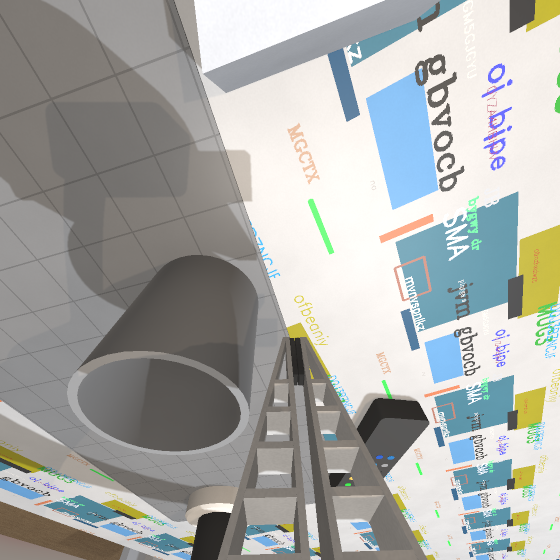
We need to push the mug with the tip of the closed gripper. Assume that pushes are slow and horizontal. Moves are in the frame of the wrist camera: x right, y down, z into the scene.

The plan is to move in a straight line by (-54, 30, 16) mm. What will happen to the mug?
It slides, and turns clockwise by about 25° (seen from above).

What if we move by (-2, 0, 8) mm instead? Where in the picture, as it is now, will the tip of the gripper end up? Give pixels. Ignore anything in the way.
(288, 338)

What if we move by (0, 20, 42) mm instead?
(289, 357)
